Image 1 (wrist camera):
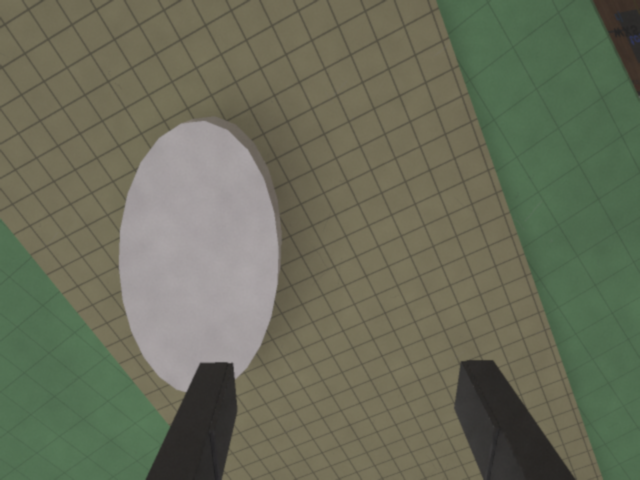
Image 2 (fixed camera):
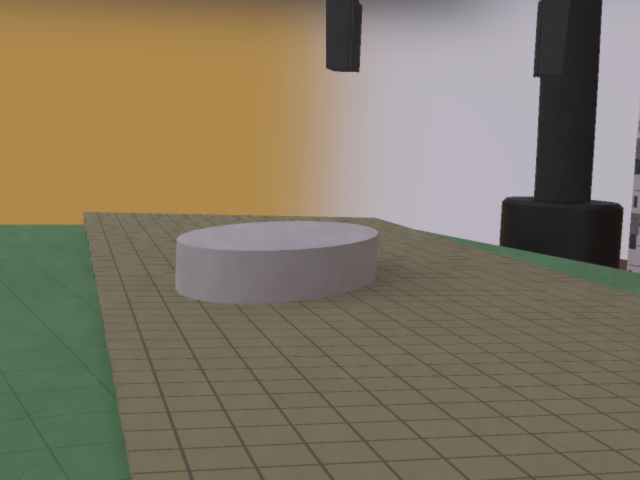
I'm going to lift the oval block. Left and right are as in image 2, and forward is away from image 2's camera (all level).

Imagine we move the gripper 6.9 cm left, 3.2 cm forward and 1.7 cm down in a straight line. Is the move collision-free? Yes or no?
Yes
